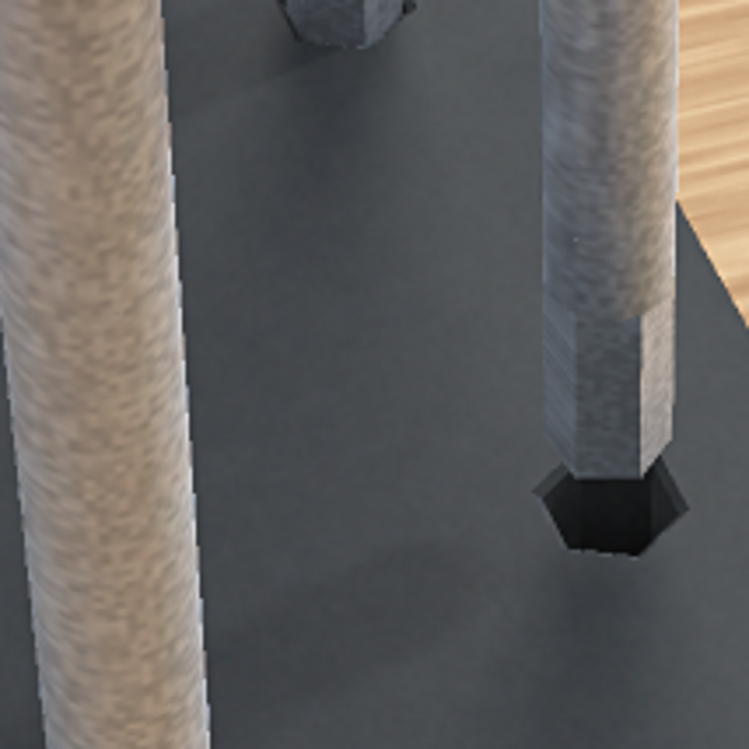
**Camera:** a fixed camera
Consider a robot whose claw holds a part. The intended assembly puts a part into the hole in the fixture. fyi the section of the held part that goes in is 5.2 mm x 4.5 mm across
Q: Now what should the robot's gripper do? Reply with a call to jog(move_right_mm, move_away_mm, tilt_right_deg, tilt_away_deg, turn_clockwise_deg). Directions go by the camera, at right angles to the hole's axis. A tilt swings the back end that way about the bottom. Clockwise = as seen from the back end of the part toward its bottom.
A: jog(0.2, -0.1, 1, -2, 7)
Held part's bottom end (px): [608, 441]
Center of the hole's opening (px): [610, 500]
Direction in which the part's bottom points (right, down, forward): [0.00, 0.60, 0.80]
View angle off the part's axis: 42°
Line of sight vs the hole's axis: 39°
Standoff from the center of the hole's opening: 3.7 mm
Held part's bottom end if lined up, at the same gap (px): [612, 442]
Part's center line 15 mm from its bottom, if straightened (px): [615, 192]
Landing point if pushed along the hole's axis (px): [606, 499]
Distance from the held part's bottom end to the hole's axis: 0.2 mm
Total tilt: 2°
